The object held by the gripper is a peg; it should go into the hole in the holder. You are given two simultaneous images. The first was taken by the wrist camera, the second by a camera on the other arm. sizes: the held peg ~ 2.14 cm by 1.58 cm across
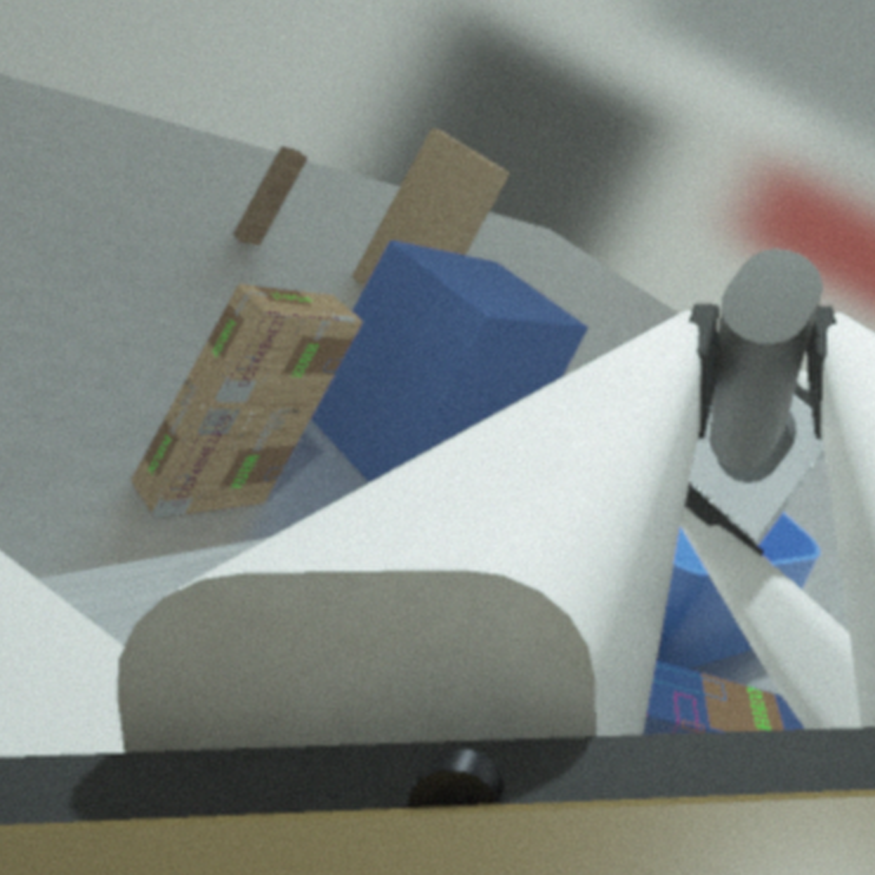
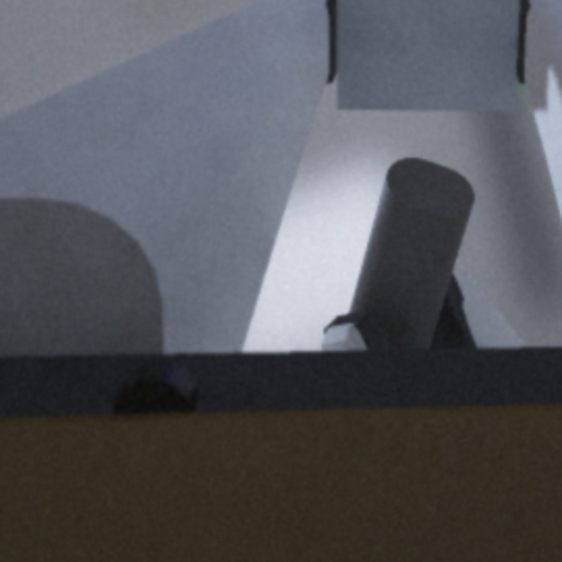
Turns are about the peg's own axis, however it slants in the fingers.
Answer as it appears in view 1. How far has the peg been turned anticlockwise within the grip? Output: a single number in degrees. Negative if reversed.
-27
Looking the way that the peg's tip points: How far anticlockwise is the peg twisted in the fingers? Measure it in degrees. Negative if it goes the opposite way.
-27
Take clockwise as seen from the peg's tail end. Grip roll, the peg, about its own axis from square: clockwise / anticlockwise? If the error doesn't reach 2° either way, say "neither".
clockwise
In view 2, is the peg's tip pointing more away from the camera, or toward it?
toward
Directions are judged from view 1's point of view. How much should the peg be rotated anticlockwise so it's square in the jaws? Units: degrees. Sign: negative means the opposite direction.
27
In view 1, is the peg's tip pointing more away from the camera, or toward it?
away
